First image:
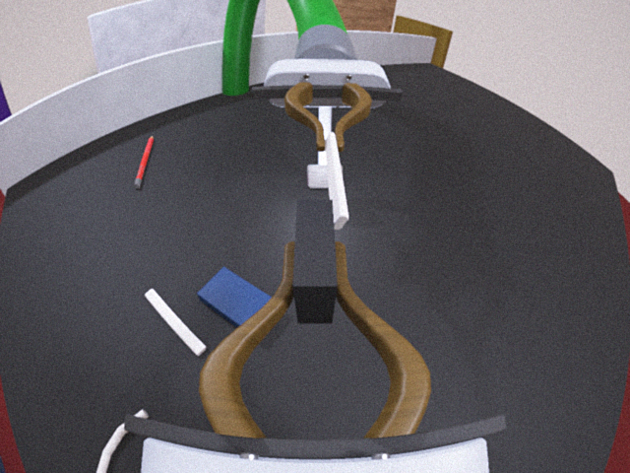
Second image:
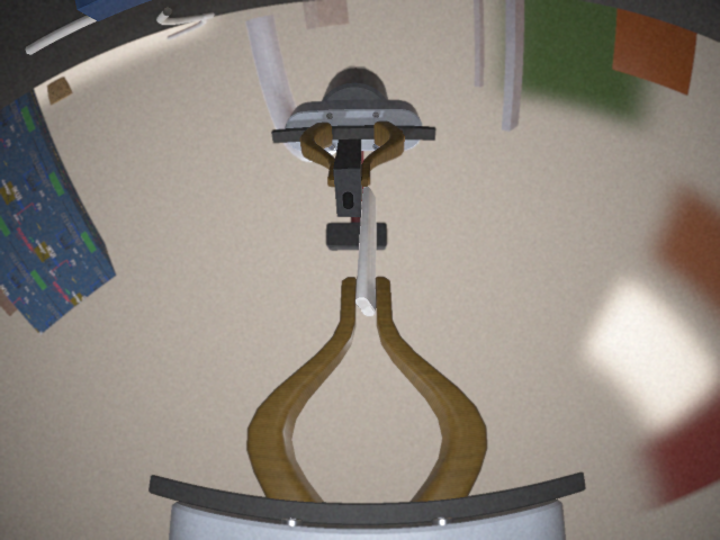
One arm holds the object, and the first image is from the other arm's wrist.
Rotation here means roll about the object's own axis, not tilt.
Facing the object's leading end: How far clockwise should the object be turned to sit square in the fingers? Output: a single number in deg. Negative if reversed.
-27
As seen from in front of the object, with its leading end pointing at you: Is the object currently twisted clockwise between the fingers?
yes
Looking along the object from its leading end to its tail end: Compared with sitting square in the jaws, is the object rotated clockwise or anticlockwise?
clockwise
